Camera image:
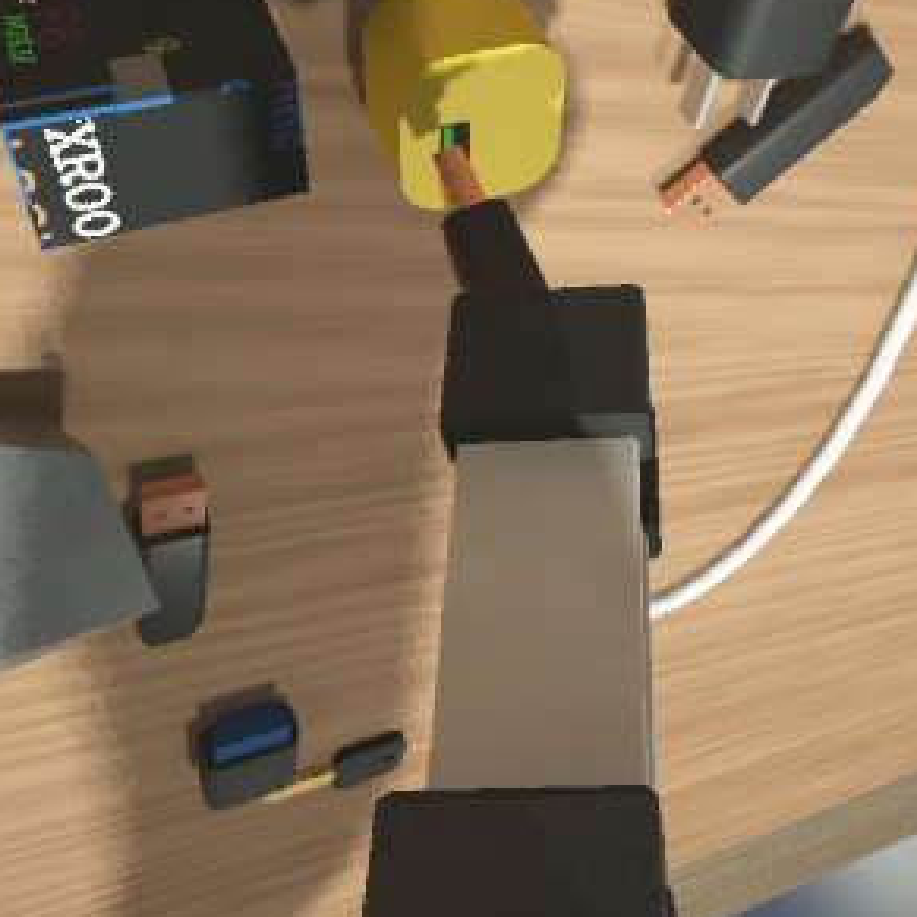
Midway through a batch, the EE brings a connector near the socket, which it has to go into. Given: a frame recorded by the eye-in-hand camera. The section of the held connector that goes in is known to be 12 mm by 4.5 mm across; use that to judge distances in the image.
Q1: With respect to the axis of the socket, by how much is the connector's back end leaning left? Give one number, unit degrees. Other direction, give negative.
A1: 3
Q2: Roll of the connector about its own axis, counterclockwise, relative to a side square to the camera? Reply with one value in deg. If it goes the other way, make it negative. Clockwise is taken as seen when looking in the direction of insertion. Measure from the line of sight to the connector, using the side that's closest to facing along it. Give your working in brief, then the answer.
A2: Across its leading end, its midline runs from x=437, y=180 to x=466, y=170
Square to the camera, that would run from x=438, y=181 to x=466, y=168
So it's rolled about 7° clockwise
So: -7
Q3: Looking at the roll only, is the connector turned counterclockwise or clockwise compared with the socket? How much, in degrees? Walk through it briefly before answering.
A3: Across its leading end, its midline runs from x=437, y=180 to x=466, y=170
Matched to the socket, that would run from x=437, y=178 to x=466, y=172
So it's rolled about 12° counterclockwise
So: 12° counterclockwise
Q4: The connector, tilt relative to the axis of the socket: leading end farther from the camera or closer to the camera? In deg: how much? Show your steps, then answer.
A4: If it were straight, the connector would be seen about 45° from end-on
It's seen about 49° from end-on
Its back end leans 49 - 45 = 4° farther from the camera, so its leading end points closer to the camera
So: 4° closer
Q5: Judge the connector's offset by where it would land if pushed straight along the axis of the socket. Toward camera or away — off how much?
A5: 6.5 mm toward the camera.
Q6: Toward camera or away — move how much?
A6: 6.5 mm away from the camera.
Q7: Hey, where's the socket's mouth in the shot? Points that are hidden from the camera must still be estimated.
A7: x=454, y=153
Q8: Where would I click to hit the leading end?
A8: x=452, y=175
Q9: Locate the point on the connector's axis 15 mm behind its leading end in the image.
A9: x=485, y=249
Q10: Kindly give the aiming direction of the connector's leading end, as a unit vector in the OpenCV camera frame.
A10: [-0.38, -0.72, 0.58]
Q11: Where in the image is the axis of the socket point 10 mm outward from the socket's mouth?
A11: x=477, y=194
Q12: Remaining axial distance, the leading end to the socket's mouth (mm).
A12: 10.4 mm
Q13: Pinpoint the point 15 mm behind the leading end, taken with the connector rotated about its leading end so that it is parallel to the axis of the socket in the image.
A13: x=489, y=242
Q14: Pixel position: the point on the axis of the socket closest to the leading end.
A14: x=478, y=195
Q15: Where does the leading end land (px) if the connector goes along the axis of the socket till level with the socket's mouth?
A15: x=429, y=132
